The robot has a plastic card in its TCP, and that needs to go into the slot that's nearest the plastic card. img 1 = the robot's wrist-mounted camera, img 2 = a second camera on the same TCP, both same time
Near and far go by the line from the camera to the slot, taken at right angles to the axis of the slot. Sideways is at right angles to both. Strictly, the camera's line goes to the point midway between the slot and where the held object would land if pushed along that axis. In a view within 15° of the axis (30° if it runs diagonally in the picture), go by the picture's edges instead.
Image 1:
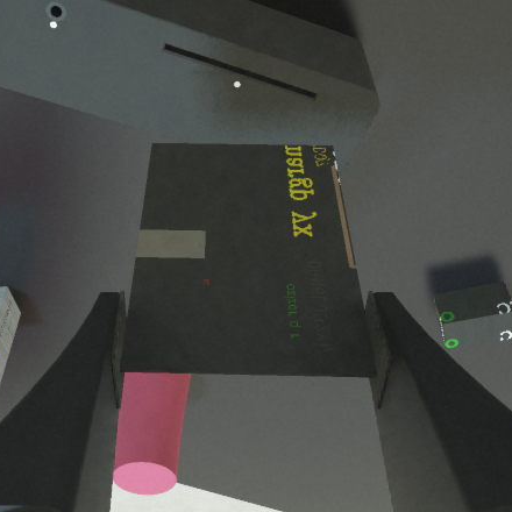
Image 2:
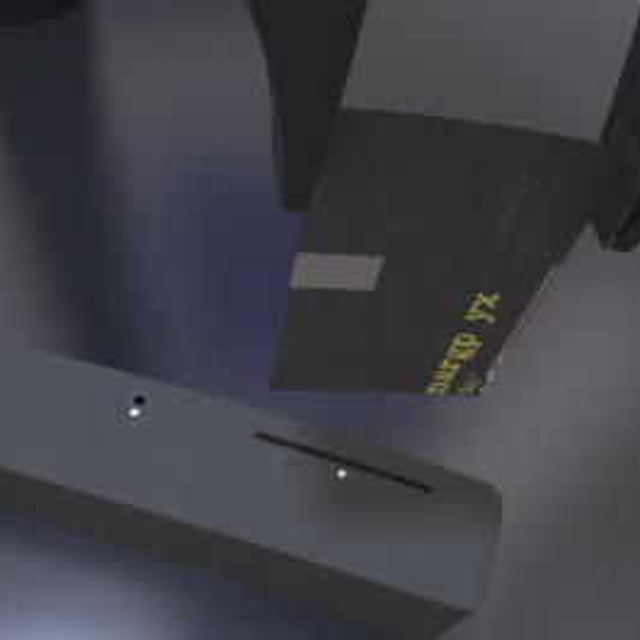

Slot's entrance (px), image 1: (241, 72)
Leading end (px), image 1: (242, 145)
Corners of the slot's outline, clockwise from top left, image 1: (166, 44), (315, 94), (313, 99), (164, 50)
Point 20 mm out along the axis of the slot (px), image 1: (242, 102)
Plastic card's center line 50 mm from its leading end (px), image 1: (244, 258)
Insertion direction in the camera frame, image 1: [0.03, -0.70, 0.71]
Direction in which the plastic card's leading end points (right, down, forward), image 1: [0.03, -0.70, 0.71]
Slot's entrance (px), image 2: (344, 460)
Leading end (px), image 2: (376, 391)
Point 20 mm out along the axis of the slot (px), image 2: (359, 429)
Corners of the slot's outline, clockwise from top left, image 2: (258, 431), (431, 485), (430, 491), (256, 436)
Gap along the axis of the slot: 42 mm
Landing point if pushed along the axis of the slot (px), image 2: (344, 464)
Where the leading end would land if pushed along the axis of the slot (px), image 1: (240, 75)
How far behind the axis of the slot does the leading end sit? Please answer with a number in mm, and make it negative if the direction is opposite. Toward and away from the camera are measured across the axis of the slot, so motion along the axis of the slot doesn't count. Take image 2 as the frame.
-1
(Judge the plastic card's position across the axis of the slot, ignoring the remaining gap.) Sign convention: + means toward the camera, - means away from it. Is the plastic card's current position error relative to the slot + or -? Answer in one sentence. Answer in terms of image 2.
The error is +.
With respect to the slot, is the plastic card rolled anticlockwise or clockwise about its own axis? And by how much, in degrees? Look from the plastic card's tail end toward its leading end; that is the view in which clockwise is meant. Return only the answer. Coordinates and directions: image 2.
Anticlockwise, 19°
